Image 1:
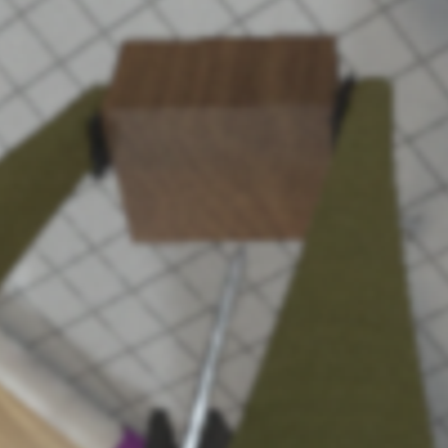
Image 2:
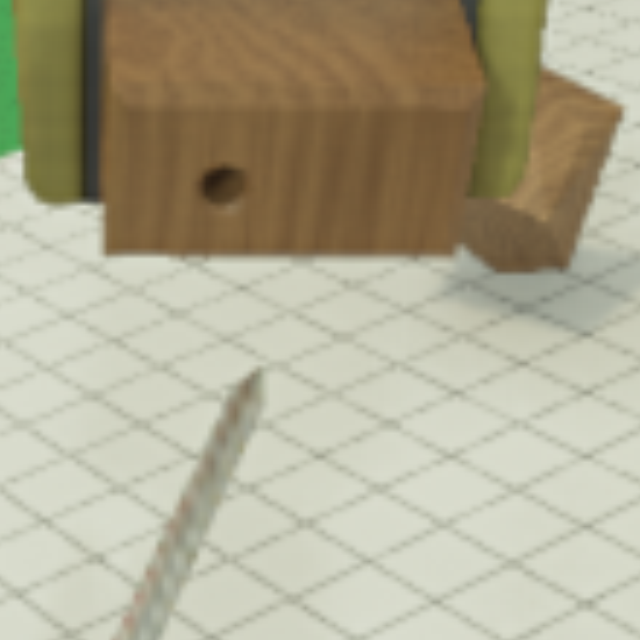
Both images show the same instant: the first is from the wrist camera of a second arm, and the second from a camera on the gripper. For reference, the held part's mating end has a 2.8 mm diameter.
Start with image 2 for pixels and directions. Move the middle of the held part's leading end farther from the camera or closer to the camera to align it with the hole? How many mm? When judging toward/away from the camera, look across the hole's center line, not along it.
Closer, 7.7 mm

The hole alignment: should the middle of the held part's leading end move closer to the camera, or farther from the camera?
Closer

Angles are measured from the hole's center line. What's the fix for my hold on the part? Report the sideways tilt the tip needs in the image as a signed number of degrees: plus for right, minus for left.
-18°

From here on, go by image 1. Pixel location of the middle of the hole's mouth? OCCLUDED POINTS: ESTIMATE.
[207, 207]

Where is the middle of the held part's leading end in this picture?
[243, 242]

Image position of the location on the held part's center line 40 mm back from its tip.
[198, 413]

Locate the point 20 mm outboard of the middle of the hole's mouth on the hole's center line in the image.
[227, 313]

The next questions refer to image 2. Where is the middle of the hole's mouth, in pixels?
[222, 189]

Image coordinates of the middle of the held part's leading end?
[260, 368]

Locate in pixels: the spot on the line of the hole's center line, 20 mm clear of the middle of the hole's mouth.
[240, 337]

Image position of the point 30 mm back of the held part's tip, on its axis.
[144, 622]

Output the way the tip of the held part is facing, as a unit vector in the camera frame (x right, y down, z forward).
[0.34, -0.65, 0.68]

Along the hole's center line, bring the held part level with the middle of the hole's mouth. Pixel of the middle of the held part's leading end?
[248, 273]

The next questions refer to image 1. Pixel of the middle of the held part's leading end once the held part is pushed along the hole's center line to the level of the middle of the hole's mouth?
[232, 172]
